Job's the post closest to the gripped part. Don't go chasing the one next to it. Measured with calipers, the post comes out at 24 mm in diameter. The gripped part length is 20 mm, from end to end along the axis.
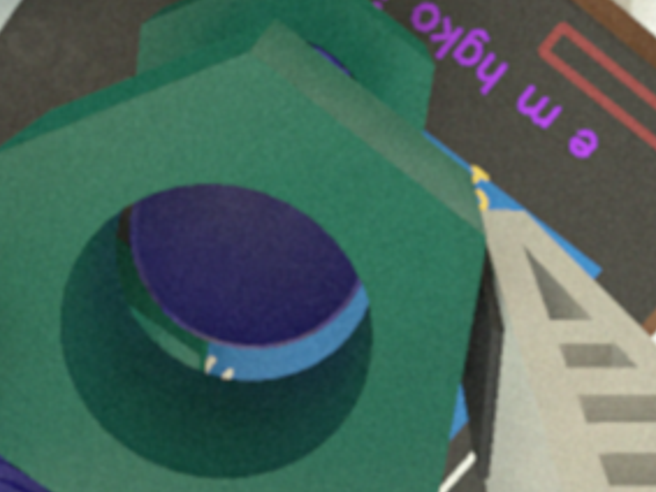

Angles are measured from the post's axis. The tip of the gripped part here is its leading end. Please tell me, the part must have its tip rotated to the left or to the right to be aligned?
To the left.
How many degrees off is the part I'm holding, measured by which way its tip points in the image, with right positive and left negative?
2°
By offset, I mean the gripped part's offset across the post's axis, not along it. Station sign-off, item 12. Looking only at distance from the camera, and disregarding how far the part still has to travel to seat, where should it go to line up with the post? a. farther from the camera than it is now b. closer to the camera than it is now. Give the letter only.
b
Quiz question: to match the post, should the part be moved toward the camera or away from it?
Toward it
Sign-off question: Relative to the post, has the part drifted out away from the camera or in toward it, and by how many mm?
Out away from the camera, 1.3 mm
